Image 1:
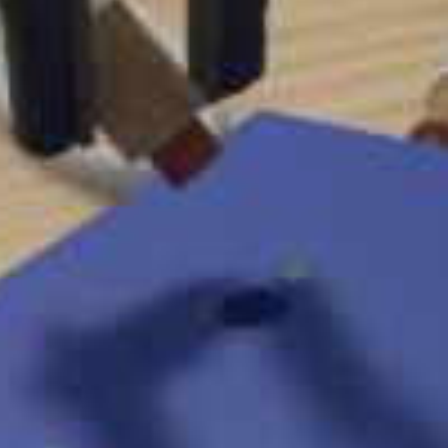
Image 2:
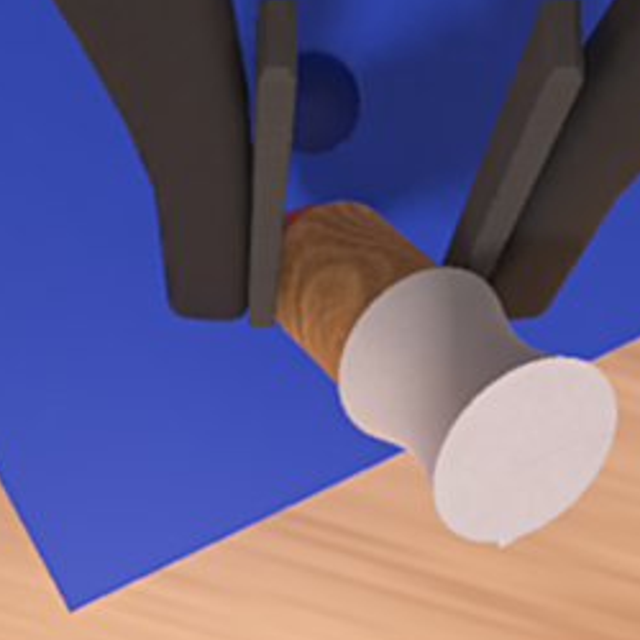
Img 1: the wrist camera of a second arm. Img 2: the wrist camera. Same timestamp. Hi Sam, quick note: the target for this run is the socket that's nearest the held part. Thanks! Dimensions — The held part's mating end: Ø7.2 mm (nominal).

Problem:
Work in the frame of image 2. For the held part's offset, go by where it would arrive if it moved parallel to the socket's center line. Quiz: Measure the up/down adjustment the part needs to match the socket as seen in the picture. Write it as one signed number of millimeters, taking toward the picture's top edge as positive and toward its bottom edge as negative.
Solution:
+12.7 mm
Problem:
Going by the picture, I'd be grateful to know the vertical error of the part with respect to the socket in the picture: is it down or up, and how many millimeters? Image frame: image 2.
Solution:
Down, 12.7 mm
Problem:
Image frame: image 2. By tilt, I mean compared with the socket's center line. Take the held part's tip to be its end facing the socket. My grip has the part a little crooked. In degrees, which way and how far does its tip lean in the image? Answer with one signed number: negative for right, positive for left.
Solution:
23°
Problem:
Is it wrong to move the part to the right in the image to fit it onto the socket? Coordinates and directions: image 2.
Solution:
No
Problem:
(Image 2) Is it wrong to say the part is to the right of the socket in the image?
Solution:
Yes
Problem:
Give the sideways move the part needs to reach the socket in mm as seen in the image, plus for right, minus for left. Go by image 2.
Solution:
+1.0 mm
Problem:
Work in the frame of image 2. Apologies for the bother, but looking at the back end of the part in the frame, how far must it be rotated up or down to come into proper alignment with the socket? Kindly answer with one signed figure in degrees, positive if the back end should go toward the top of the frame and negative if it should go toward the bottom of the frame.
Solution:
+25°
